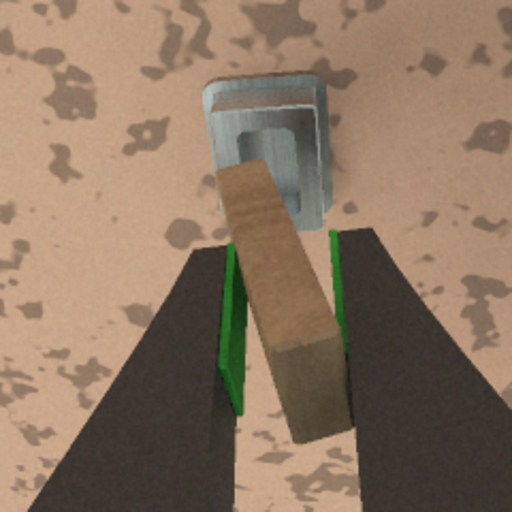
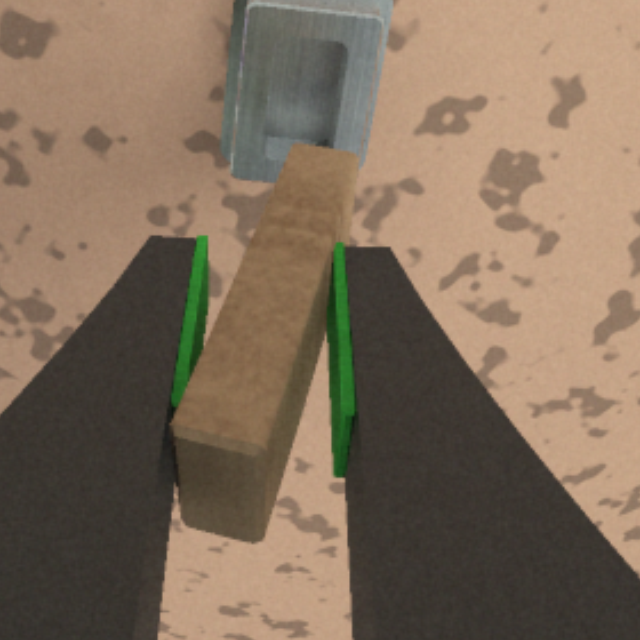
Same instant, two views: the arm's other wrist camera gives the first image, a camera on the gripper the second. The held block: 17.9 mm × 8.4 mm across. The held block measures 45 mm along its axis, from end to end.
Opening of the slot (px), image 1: (270, 175)
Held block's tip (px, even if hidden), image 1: (248, 208)
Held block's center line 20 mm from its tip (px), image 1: (273, 277)
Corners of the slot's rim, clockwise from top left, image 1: (235, 131), (293, 127), (301, 215), (248, 218)
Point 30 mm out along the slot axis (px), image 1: (267, 286)
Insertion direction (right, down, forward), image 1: [-0.04, -0.64, 0.77]
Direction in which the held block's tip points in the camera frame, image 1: [-0.26, -0.53, 0.81]
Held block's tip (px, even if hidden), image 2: (321, 200)
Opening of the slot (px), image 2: (303, 102)
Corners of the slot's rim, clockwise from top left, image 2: (275, 34), (350, 42), (330, 165), (260, 158)
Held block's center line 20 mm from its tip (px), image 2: (283, 310)
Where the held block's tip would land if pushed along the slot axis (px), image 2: (318, 136)
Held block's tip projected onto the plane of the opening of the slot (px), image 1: (252, 152)

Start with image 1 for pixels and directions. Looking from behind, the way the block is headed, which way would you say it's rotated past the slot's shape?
Counterclockwise.

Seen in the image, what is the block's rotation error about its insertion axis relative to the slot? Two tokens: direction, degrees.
anticlockwise 4

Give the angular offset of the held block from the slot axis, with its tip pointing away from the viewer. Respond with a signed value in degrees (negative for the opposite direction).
+8

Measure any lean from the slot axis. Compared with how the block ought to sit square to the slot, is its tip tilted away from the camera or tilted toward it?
Away from the camera

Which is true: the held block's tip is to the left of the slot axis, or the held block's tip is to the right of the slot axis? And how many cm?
0.3 cm left

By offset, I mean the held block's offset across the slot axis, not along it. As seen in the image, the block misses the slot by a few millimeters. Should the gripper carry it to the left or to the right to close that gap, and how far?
To the right, 3 mm

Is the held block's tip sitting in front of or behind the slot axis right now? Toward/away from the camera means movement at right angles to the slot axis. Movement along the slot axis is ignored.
In front

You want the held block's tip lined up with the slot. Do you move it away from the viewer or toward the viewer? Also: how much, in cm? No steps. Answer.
0.5 cm away

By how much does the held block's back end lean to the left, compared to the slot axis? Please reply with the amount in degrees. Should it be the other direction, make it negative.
-12

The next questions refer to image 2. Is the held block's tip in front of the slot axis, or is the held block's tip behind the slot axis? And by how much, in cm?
0.6 cm behind

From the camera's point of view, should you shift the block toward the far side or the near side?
The near side
